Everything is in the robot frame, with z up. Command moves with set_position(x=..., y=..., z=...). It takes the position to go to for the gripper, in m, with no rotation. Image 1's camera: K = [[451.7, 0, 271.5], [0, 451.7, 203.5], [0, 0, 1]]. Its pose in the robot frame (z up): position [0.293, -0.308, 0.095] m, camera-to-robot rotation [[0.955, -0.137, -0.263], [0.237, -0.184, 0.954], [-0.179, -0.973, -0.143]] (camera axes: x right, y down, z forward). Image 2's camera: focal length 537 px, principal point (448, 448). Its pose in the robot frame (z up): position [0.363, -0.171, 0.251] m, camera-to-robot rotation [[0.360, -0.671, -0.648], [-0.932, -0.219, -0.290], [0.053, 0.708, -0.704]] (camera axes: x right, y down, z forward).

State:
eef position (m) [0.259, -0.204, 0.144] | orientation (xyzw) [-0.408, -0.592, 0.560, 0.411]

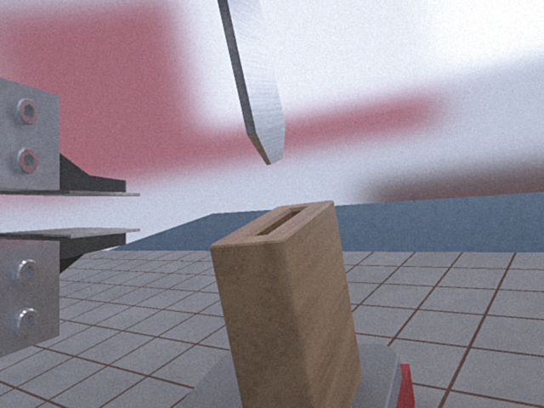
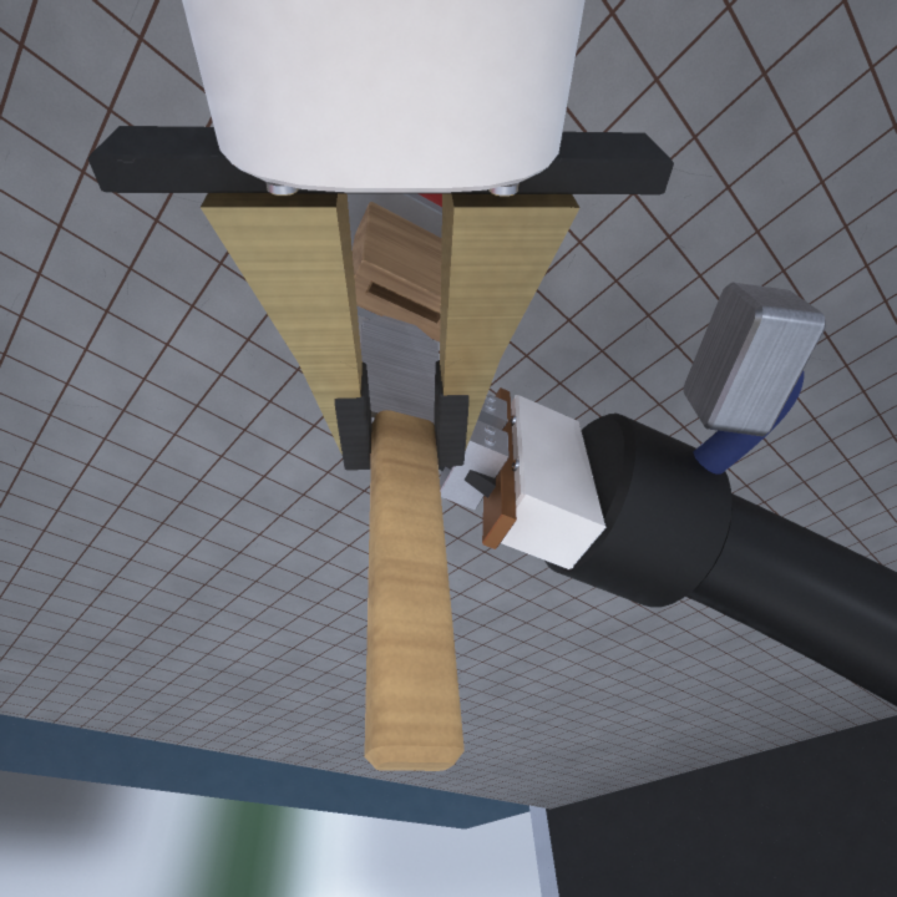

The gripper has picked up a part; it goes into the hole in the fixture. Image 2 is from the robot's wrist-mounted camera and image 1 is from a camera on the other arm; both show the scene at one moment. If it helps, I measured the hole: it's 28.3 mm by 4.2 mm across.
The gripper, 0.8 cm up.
set_position(x=0.259, y=-0.204, z=0.152)

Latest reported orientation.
[-0.408, -0.592, 0.560, 0.411]
